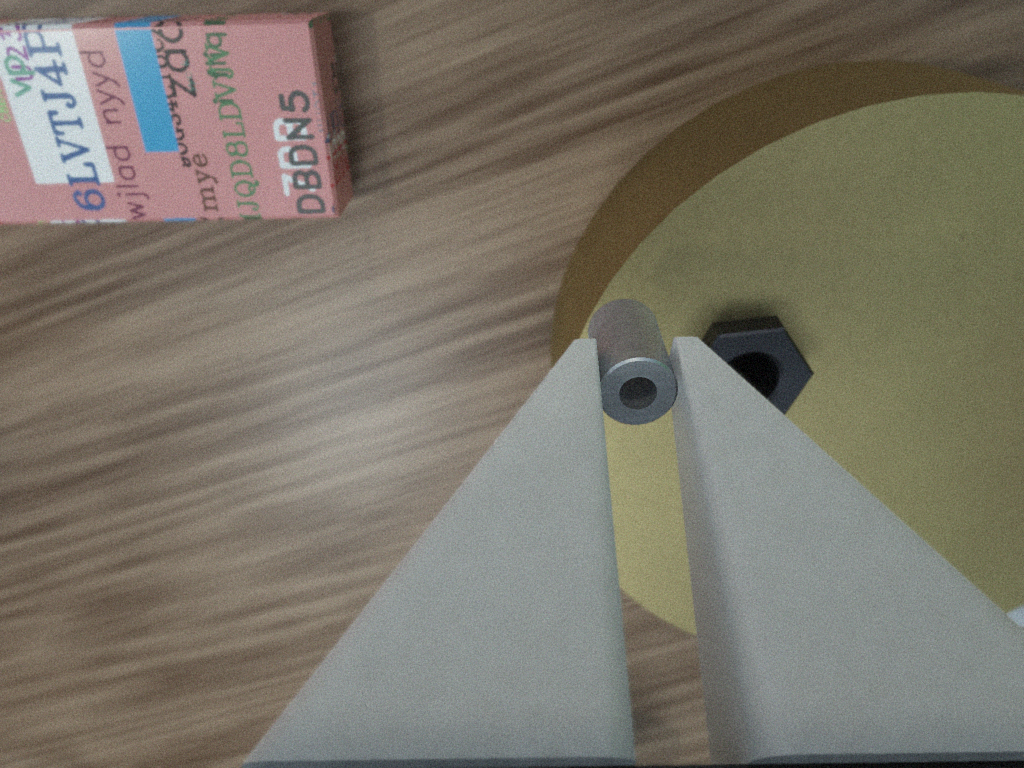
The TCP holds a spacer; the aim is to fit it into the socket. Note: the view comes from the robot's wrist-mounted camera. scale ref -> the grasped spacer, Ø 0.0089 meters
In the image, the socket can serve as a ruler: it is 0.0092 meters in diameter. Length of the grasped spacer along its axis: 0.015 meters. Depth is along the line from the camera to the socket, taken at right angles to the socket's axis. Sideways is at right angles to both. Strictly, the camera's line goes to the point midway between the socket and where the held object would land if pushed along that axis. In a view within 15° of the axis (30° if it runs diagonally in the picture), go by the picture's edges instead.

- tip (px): [622, 330]
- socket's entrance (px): [750, 381]
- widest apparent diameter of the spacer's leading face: 70 px
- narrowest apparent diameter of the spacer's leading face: 61 px
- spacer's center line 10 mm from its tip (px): [632, 370]
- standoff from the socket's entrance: 15.2 mm
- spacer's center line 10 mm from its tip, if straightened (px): [632, 367]
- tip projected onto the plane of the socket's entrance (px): [610, 285]
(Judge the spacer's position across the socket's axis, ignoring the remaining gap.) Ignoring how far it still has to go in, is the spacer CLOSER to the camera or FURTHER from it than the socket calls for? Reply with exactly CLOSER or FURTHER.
CLOSER
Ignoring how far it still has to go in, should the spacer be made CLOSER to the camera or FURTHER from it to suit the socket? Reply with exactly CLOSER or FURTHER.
FURTHER
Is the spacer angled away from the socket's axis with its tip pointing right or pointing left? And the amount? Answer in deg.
0.8 degrees right
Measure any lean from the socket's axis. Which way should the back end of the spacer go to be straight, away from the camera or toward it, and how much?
Toward the camera, 1.5 degrees.
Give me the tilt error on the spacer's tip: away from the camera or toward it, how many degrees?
Toward the camera, 1.5°
